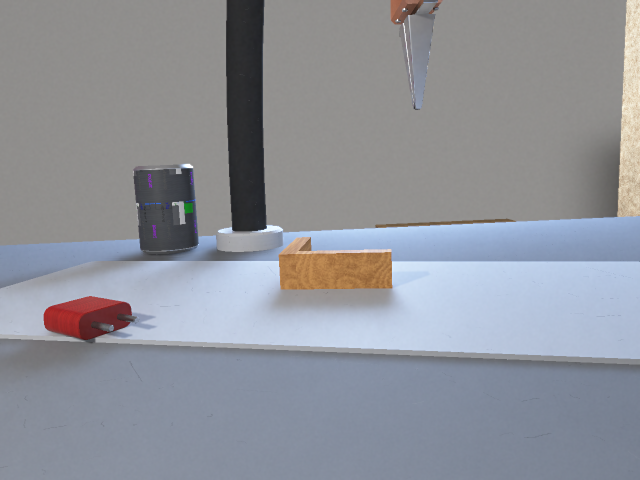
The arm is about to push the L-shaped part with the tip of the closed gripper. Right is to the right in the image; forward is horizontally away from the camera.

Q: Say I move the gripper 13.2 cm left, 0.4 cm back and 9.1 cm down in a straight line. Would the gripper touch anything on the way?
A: No.
